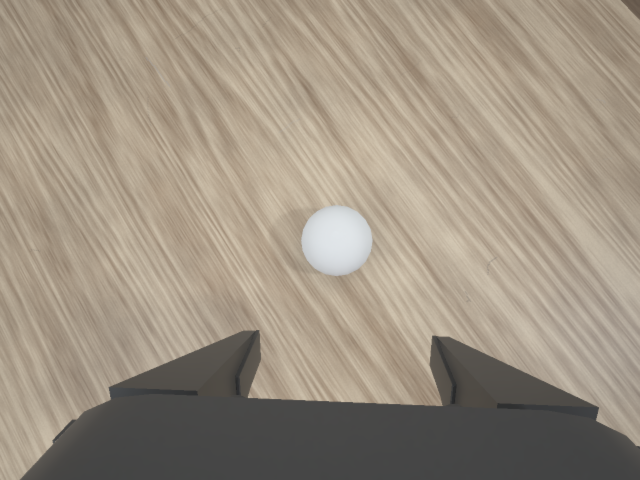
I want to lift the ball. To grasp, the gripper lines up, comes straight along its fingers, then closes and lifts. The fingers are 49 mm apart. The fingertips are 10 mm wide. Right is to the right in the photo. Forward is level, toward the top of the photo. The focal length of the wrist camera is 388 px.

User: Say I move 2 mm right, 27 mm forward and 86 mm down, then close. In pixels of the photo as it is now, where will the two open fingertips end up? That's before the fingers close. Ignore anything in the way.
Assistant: (300, 273) and (395, 275)

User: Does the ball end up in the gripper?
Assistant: No.
